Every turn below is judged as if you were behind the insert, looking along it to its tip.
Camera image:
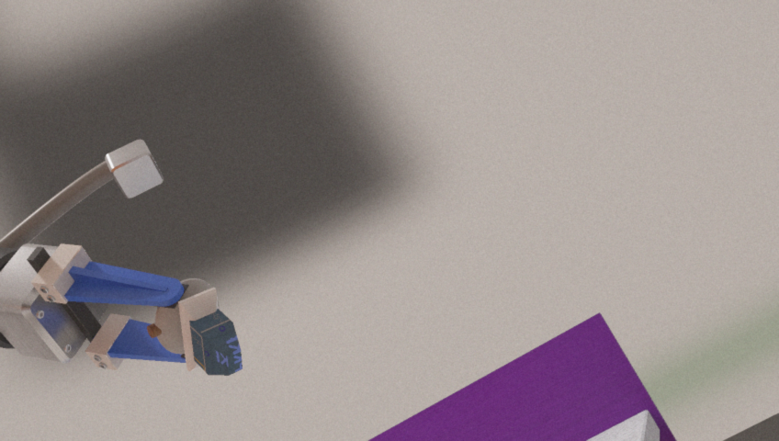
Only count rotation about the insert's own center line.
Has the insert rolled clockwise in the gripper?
No
